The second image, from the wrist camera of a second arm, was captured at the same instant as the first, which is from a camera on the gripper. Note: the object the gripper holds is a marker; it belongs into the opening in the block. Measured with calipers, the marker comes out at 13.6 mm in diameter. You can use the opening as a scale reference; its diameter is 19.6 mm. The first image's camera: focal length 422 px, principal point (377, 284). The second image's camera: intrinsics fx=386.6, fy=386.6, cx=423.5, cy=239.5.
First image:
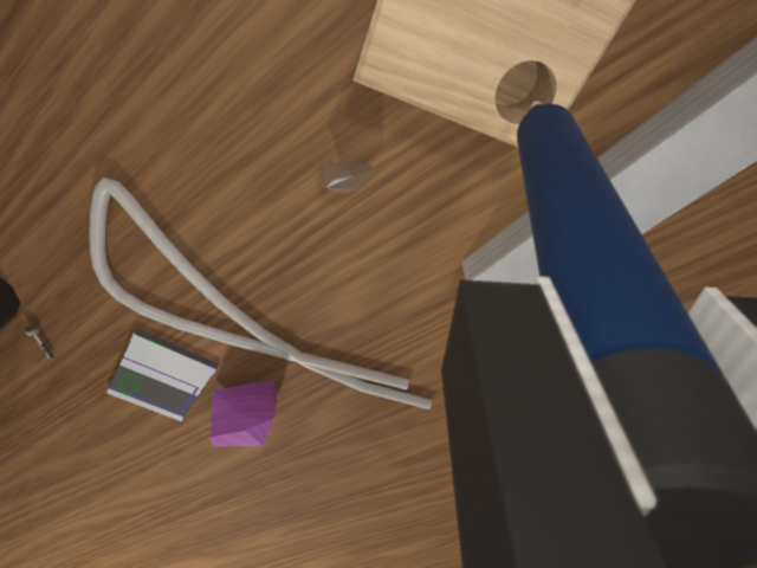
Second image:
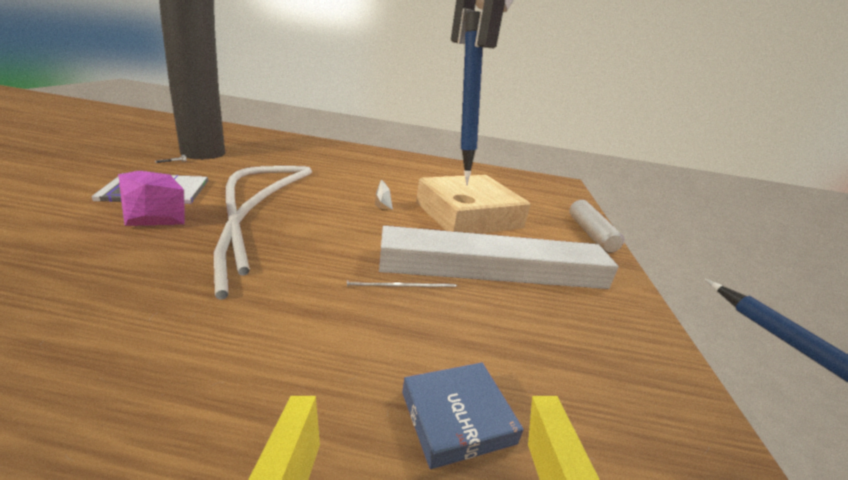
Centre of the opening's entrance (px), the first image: (525, 93)
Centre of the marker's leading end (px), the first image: (535, 103)
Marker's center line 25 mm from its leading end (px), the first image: (543, 126)
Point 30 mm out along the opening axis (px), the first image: (552, 121)
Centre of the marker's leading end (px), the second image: (466, 185)
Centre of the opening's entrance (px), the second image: (464, 199)
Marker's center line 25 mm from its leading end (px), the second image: (468, 155)
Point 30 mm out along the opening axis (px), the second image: (470, 164)
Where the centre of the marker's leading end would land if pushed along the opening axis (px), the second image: (464, 198)
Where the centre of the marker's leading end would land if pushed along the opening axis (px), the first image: (525, 93)
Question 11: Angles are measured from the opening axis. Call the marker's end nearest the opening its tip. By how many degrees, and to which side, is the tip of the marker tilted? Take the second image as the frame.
8° to the right
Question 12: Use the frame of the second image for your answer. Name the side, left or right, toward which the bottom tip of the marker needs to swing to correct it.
left
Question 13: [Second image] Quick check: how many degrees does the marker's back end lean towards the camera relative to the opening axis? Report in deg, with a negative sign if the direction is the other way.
-6
